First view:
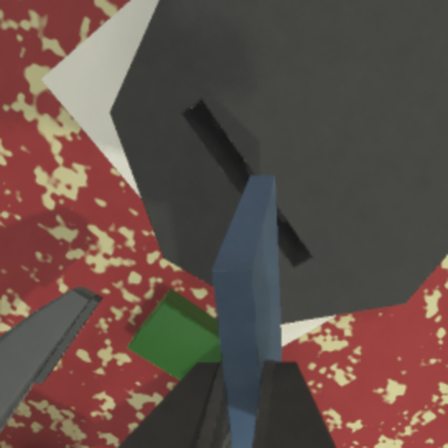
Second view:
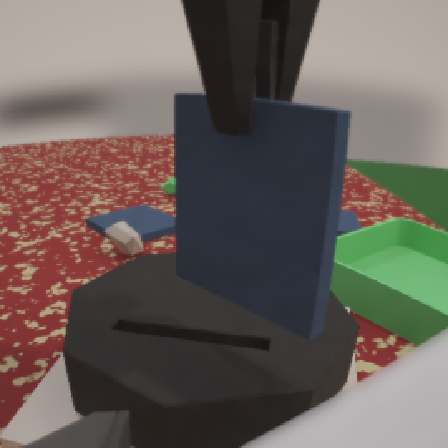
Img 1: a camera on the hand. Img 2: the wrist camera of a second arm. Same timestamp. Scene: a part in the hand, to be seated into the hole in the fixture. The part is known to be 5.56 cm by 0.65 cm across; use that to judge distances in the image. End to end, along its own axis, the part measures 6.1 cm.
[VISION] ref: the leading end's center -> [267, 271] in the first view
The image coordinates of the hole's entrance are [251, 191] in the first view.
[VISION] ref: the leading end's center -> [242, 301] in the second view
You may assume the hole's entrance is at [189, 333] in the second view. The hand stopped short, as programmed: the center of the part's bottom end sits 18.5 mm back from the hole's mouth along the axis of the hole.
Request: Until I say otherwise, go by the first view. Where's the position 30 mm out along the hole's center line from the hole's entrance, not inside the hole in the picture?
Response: [239, 223]

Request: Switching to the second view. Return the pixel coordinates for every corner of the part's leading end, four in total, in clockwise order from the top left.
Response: [176, 275], [189, 269], [322, 332], [309, 341]

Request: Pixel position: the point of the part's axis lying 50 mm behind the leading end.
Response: [250, 140]

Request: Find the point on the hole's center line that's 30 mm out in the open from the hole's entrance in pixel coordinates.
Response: [189, 254]

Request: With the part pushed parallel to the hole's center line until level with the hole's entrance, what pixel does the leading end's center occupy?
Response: [239, 349]

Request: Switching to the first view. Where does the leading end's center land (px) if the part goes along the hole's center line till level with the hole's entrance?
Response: [272, 247]

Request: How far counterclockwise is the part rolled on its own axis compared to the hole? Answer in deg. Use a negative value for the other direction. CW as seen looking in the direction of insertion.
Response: -33

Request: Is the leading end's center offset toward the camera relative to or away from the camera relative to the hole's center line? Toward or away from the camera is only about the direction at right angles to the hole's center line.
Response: away

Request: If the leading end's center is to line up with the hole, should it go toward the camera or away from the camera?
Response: toward

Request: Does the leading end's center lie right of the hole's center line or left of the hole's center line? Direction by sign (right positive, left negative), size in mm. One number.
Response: 10.6

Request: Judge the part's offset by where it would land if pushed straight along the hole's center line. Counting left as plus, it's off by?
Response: -10.6 mm
